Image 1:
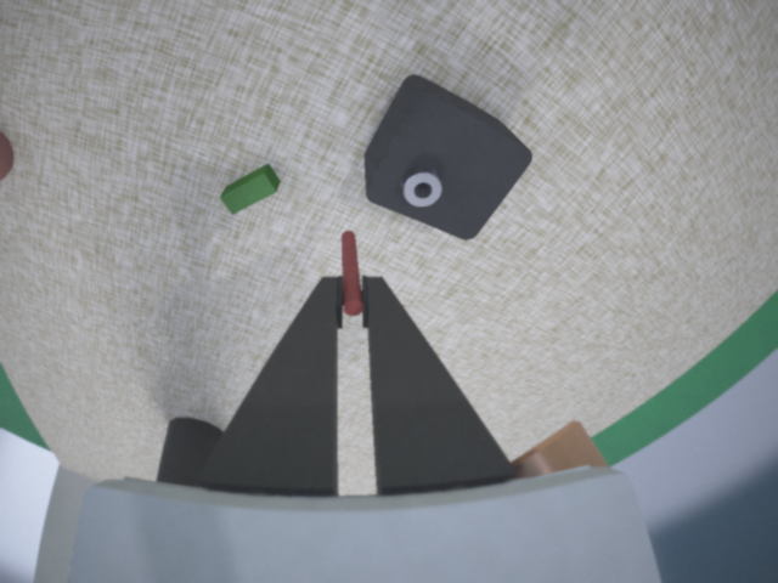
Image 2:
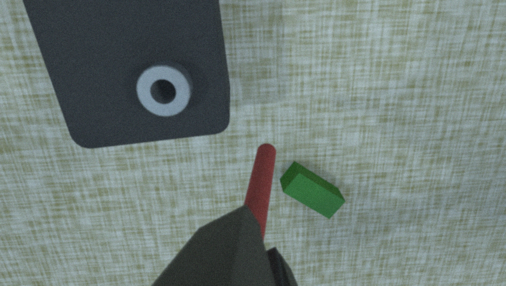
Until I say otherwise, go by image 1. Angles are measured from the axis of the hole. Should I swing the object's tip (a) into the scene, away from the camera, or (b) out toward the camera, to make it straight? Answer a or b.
b
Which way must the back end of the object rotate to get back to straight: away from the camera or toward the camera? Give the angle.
Away from the camera, 11°
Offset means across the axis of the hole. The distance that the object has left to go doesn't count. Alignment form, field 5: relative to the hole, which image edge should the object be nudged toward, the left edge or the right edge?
Right edge
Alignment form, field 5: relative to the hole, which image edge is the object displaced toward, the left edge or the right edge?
Left edge
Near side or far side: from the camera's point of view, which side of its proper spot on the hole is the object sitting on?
Far side
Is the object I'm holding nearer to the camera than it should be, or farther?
It's farther than it should be.
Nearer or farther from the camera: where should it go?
nearer
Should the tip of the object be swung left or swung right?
It should be swung right.
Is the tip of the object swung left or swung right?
It's swung left.
